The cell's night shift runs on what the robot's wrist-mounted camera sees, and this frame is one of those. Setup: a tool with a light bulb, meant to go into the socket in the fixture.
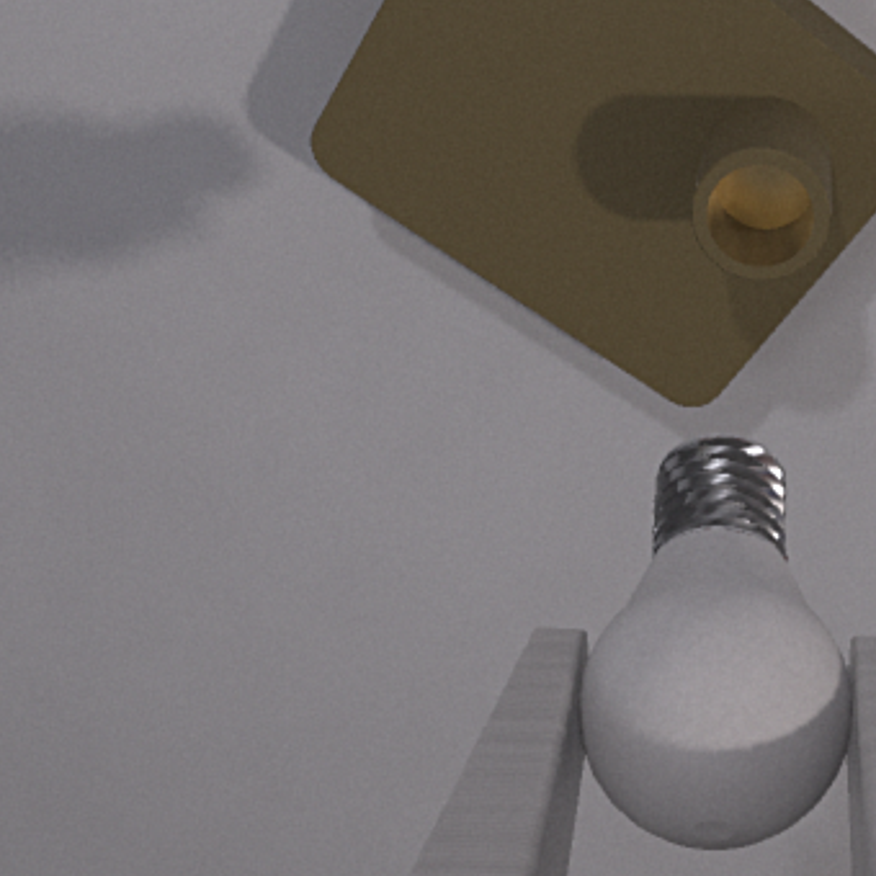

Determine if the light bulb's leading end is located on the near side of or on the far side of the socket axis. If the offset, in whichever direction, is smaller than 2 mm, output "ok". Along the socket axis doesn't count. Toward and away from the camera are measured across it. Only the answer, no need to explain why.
far side
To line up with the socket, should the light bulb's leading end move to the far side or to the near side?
near side
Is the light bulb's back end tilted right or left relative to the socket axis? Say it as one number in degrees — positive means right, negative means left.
5
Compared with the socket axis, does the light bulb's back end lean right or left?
right
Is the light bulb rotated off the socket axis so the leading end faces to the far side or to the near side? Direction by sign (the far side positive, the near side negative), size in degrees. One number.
-11
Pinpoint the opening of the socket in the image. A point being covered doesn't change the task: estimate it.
(760, 217)
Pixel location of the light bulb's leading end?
(720, 476)
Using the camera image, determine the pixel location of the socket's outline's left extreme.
(706, 209)
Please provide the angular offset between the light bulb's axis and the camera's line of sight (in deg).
45°
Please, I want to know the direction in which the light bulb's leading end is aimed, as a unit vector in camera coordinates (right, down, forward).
[-0.01, -0.73, 0.69]
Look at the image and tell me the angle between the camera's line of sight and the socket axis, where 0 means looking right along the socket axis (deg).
22°
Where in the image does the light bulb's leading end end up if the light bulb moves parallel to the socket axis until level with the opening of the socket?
(750, 252)
